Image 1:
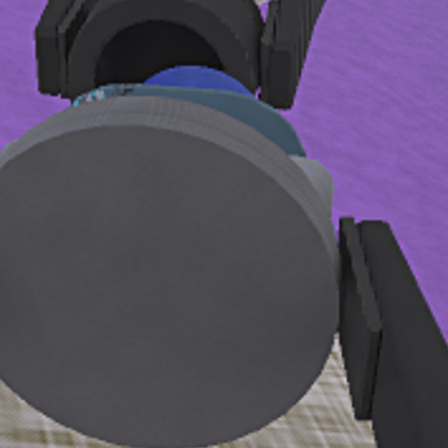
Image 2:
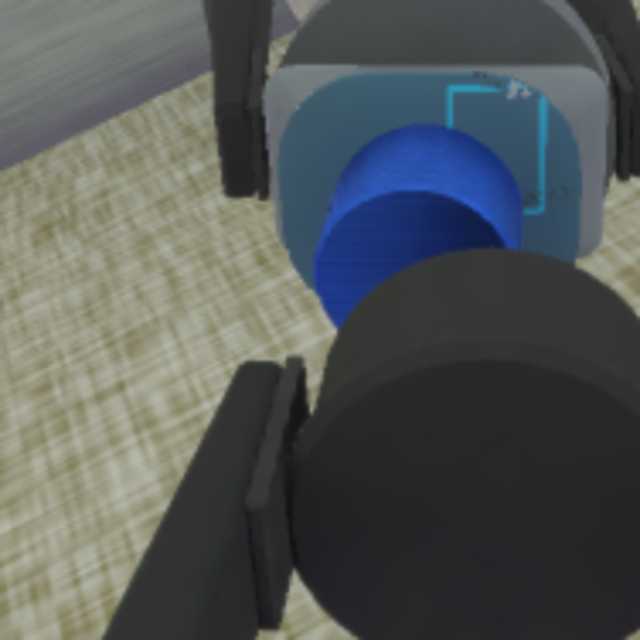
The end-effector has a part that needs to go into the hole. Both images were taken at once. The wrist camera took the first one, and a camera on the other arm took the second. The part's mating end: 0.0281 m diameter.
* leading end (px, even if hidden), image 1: (195, 131)
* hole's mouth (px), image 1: (159, 87)
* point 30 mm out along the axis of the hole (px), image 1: (137, 148)
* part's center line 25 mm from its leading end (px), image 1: (176, 193)
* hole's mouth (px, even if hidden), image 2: (493, 402)
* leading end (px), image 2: (416, 282)
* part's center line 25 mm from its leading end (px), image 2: (429, 205)
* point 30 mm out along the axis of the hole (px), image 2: (498, 287)
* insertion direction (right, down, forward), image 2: [-0.02, 0.53, -0.84]
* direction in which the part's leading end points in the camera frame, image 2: [-0.04, 0.54, -0.84]
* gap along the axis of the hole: 26 mm
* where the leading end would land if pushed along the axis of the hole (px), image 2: (401, 383)
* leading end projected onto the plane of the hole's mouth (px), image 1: (210, 78)
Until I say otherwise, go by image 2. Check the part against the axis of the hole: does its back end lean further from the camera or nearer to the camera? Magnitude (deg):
0 deg
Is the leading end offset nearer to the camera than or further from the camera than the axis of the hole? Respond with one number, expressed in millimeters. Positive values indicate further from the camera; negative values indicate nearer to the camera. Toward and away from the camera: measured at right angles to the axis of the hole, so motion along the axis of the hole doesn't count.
-2
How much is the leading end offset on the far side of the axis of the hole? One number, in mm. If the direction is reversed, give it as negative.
-2
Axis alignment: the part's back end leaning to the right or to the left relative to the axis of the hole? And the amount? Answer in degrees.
1 deg right
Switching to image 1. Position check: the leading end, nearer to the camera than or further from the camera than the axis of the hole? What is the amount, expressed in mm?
6 mm nearer
